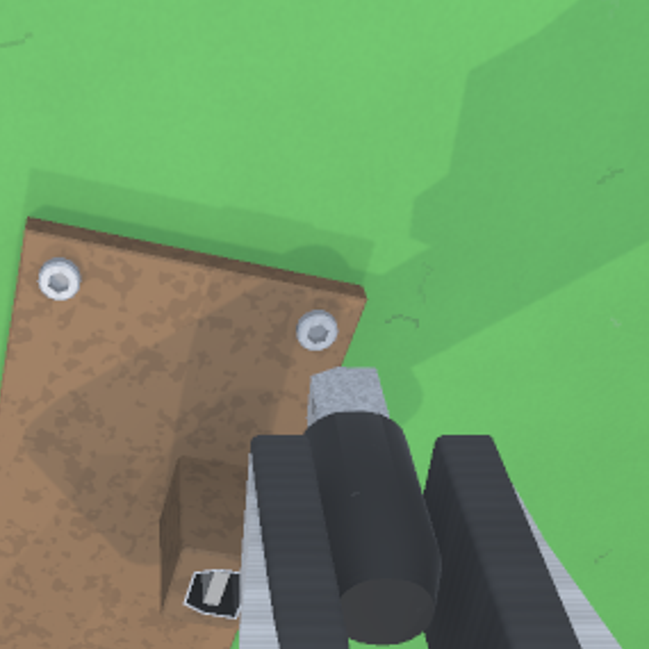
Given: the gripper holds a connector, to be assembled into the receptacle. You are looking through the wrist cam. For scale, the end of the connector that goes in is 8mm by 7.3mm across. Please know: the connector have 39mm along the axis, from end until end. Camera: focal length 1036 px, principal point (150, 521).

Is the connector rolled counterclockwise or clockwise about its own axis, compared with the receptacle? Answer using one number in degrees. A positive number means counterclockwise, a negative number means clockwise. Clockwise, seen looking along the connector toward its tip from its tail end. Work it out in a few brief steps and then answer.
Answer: Across its tip, its midline runs from (308, 396) to (371, 397)
Matched to the receptacle, that would run from (310, 390) to (369, 403)
So it's rolled about 12° counterclockwise
Final answer: 12
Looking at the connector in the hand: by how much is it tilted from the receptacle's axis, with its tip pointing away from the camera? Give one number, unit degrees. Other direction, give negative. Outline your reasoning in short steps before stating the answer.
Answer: If it were straight, the connector would be seen about 34° from end-on
It's seen about 30° from end-on
Its tail end leans 34 - 30 = 4° closer to the camera, so its tip points farther from the camera
Final answer: 4
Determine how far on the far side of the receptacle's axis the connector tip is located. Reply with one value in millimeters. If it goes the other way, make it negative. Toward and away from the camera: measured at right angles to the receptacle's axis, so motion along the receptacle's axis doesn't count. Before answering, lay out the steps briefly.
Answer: Tip at (339, 396), receptacle at (216, 592)
Gap along the axis ≈ 2.3 mm
Pushed straight in, it lands at (337, 386)
Its miss has a component of 184.9 px closer to the camera
Scale that way ≈ 6.0 px/mm
Offset = 184.9 / 6.0 = 30.8 mm
Final answer: -30.8
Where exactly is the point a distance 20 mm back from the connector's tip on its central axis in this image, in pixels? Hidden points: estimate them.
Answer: (359, 492)
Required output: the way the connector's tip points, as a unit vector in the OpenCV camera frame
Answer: [0.05, -0.58, 0.81]
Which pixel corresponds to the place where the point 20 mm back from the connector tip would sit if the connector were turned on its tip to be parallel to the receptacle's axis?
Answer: (368, 504)
